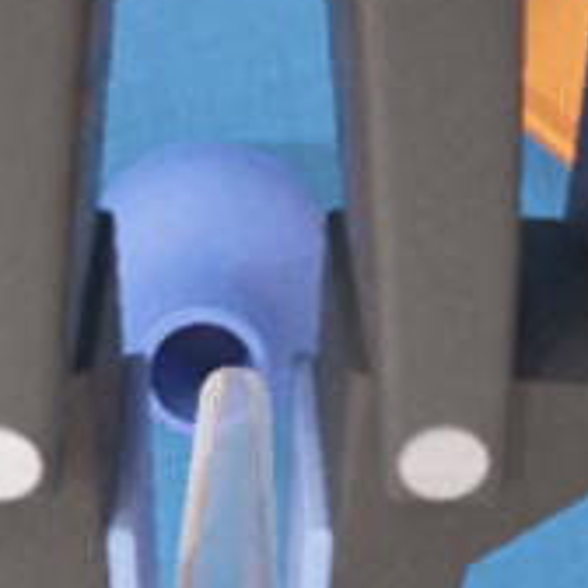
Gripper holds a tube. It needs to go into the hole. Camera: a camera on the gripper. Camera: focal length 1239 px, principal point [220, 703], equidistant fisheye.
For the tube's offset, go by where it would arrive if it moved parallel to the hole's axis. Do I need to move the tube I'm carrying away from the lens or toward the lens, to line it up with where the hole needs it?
I need to move it toward the lens.
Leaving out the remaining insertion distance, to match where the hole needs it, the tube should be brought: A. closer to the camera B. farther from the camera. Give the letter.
A
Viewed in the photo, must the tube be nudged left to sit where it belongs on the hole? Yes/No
Yes
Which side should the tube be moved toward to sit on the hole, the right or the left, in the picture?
left
